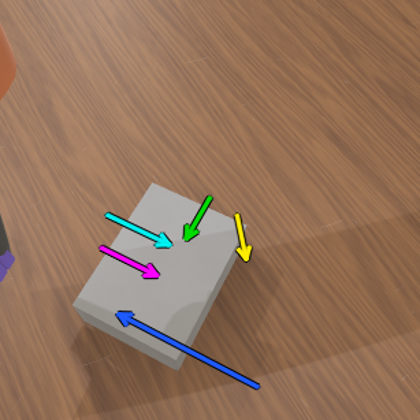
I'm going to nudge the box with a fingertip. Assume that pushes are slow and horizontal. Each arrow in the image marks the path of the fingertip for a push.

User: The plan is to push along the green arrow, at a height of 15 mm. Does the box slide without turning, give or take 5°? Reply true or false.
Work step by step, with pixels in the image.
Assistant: The push goes from (209, 197) to (186, 238).
In the image, it goes mostly down.
The center of mass is at (164, 273).
The push's line passes through the center of mass.
Pushing down, through the center of mass, slides it with almost no turn.
Answer: true
